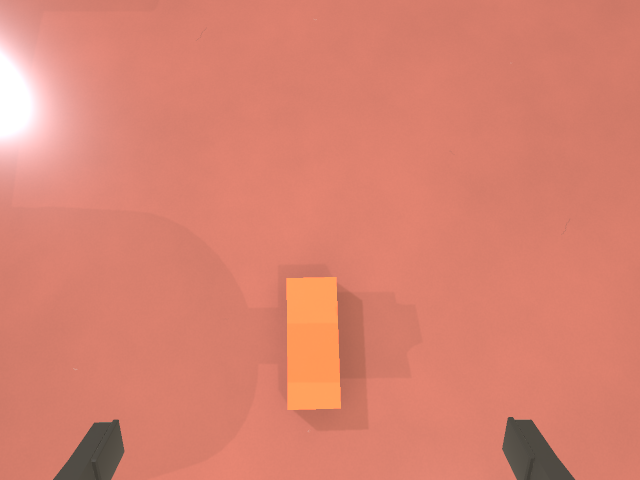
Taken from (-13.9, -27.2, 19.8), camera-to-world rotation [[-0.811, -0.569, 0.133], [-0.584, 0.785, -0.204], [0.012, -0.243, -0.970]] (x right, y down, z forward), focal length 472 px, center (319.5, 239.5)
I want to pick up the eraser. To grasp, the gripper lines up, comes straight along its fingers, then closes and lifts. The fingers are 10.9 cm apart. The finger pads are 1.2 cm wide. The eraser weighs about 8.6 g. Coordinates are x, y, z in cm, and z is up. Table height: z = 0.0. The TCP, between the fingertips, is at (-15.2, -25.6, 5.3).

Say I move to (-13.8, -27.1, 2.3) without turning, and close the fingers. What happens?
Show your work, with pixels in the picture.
Open fingertips: (156, 362) and (460, 360)
Their height above the table: 2.3 cm
Way in: clear.
Between the pads: nothing. They close 1.1 cm short of it.
Answer: The fingers miss it, and close on air.
